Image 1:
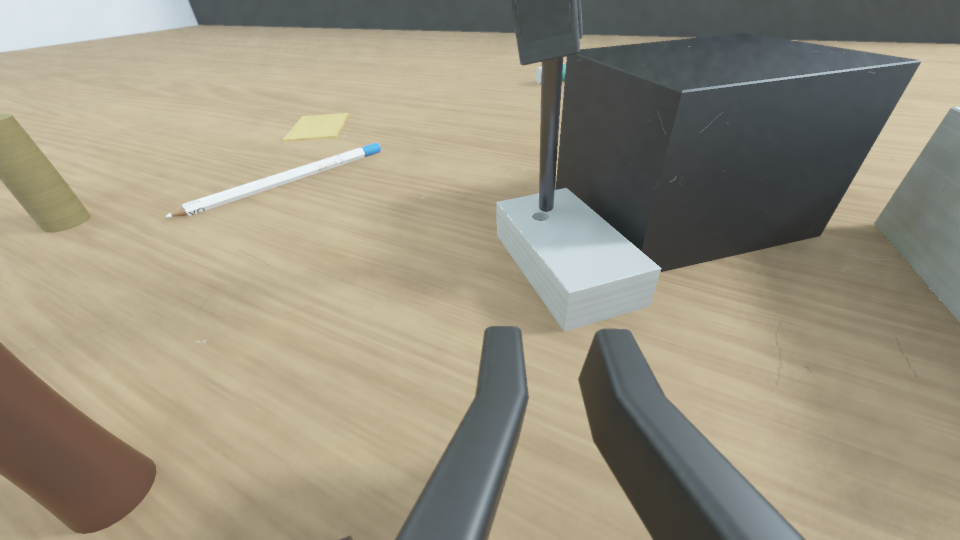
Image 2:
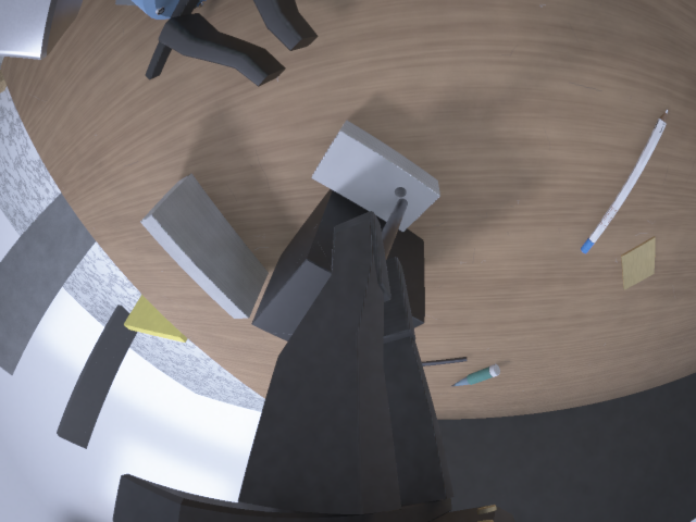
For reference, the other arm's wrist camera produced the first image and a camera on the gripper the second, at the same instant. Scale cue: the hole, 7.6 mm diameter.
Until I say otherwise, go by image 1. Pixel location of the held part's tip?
[546, 206]

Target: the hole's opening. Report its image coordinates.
[540, 216]

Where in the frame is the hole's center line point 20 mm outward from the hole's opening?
[543, 175]

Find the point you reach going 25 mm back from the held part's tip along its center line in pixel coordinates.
[547, 164]

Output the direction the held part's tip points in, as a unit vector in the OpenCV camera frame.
[0.11, 0.56, 0.82]

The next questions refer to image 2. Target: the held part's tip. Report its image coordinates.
[402, 203]

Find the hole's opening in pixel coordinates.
[400, 192]

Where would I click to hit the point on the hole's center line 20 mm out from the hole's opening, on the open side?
[399, 211]

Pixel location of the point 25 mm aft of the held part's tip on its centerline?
[396, 217]

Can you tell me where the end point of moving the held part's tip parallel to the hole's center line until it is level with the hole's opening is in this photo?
[402, 202]

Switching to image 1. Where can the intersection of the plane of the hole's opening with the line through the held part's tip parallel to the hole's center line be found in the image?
[545, 208]

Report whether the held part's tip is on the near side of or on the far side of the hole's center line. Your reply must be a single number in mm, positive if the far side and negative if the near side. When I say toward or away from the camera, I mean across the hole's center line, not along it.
7.6

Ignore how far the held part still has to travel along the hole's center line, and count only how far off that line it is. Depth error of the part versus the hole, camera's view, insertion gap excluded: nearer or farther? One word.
farther

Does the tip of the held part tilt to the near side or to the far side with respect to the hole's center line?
Far side

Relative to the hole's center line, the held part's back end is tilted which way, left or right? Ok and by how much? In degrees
1 degree left

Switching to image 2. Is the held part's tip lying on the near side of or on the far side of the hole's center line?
Far side

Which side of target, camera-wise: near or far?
Far.
